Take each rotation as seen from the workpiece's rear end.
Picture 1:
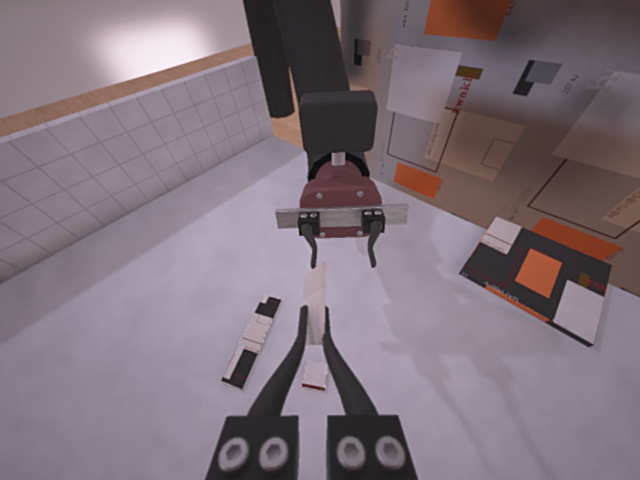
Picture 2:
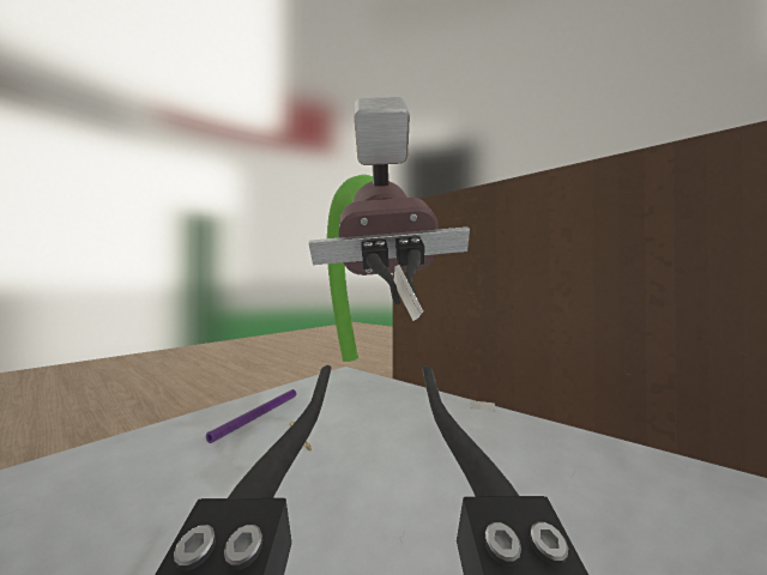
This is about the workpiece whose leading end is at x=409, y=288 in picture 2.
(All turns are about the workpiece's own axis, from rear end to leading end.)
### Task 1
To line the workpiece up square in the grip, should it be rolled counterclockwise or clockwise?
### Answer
Counterclockwise
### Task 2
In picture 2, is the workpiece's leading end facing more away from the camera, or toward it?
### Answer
Toward
